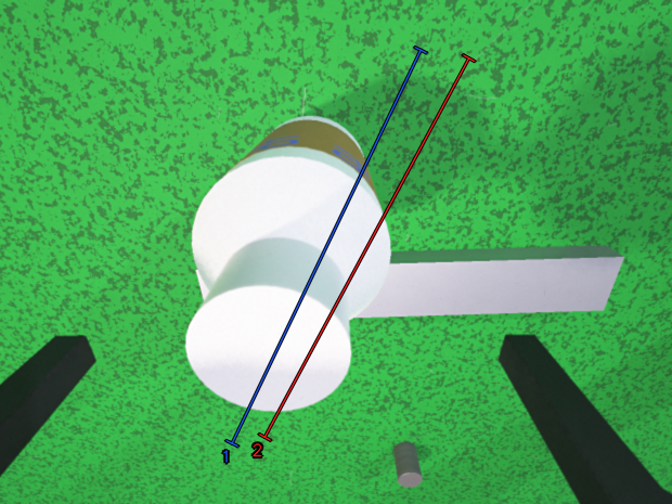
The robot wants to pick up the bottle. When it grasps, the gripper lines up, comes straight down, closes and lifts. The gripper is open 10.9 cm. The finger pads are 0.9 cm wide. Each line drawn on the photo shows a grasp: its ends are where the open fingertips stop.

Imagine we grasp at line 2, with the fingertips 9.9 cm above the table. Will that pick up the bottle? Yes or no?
No
